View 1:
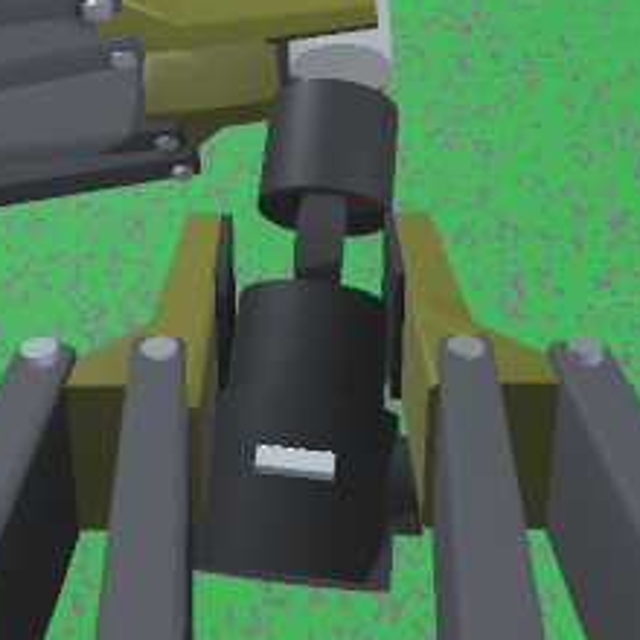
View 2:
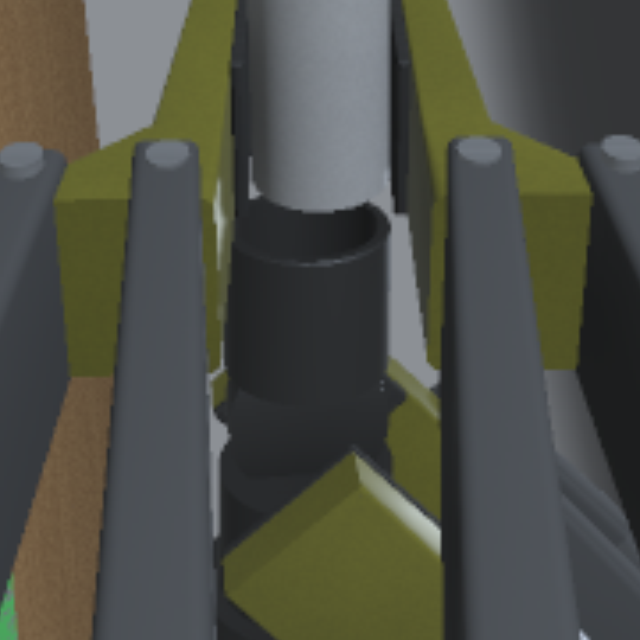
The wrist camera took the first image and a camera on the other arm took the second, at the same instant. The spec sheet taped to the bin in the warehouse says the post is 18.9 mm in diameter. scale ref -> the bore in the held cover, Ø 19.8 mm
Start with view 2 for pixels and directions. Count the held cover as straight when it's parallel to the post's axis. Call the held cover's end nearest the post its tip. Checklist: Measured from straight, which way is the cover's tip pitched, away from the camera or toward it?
The tip is pitched 7° away from the camera.
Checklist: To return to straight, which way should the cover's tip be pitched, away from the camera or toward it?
The tip should be pitched 7° toward the camera.
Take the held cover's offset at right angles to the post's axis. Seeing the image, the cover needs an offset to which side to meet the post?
The right
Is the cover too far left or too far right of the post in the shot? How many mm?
Left, 2.0 mm
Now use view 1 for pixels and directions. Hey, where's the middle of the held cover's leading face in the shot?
(334, 109)
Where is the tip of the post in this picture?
(340, 71)
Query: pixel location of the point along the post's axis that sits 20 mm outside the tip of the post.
(343, 171)
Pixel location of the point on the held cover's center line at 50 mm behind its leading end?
(305, 391)
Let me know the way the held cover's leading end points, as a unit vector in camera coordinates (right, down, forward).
[0.11, -0.87, 0.48]
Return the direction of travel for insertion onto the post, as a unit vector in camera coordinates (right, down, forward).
[-0.01, -0.86, 0.51]
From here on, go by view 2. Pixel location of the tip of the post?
(320, 174)
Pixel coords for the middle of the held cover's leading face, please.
(306, 223)
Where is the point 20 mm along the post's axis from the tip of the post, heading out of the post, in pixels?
(322, 300)
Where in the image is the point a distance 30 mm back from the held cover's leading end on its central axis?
(306, 422)
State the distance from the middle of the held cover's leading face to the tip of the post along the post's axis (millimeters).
6.7 mm
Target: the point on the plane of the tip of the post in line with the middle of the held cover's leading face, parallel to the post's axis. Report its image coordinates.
(306, 180)
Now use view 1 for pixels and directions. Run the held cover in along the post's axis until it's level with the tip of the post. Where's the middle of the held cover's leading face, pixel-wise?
(333, 77)
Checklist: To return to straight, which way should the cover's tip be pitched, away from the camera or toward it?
The tip should be pitched 2° away from the camera.
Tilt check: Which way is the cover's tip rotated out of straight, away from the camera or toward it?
The tip is rotated 2° toward the camera.
